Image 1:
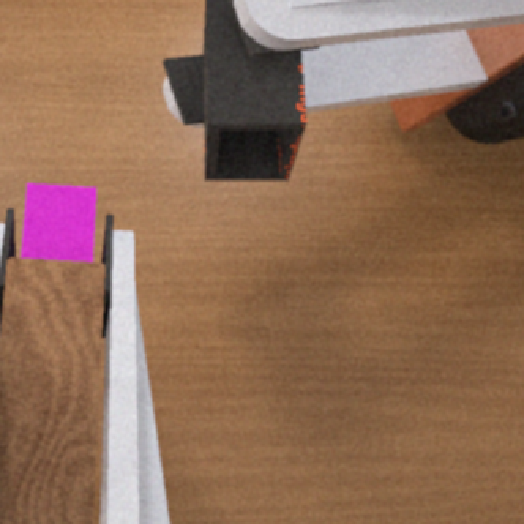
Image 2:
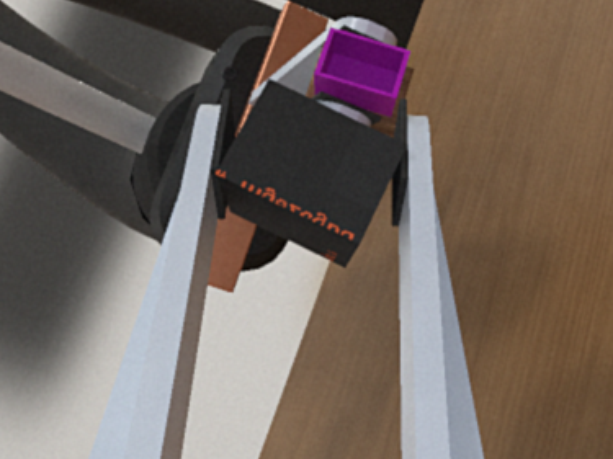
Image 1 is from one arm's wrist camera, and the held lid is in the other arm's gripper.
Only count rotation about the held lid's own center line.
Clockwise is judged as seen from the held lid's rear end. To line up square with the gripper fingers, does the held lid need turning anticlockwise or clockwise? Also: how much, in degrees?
Anticlockwise, 23°

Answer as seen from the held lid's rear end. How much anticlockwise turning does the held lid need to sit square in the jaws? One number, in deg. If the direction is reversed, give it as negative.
23

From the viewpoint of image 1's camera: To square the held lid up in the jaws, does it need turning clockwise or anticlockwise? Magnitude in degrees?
Clockwise, 23°
